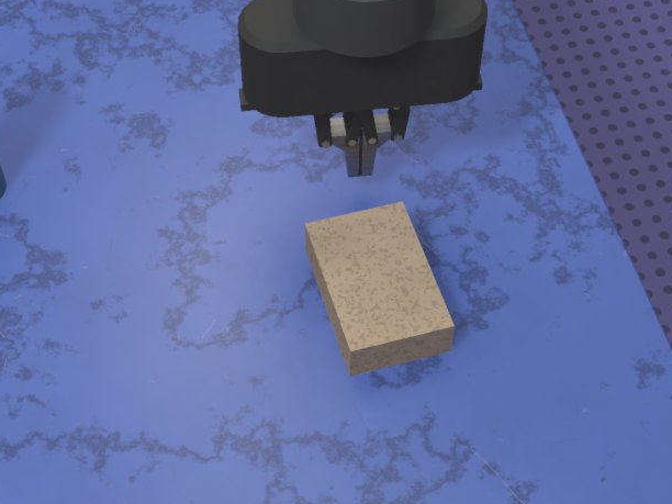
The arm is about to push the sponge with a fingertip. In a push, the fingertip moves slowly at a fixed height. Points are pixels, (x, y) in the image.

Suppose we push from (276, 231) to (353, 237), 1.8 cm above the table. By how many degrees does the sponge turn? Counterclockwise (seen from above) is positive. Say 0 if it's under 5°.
-29
